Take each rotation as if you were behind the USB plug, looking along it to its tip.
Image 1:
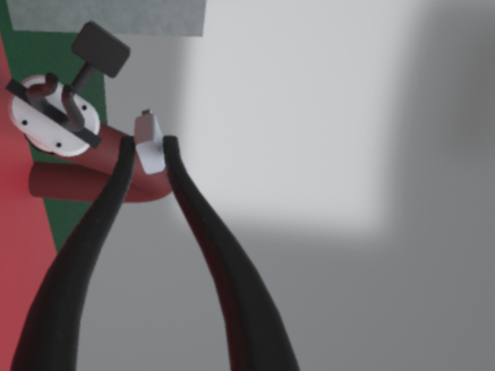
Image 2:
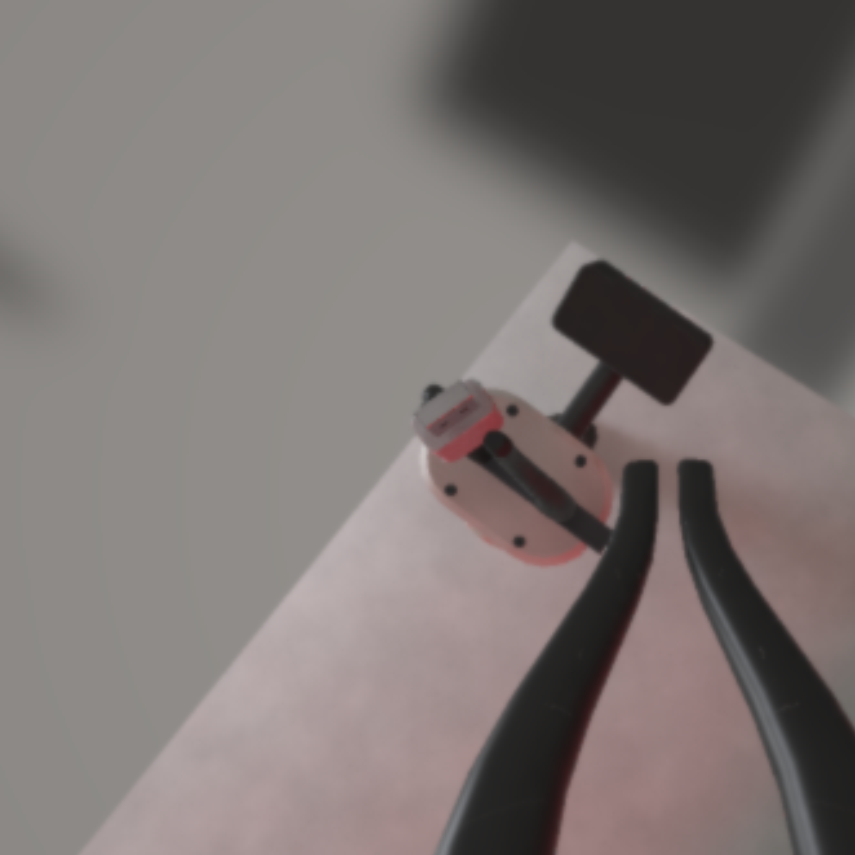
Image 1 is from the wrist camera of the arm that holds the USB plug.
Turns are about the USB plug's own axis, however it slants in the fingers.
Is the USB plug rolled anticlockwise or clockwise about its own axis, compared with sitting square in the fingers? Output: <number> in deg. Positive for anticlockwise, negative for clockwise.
16
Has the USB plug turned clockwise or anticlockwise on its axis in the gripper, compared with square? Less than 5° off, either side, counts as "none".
Anticlockwise
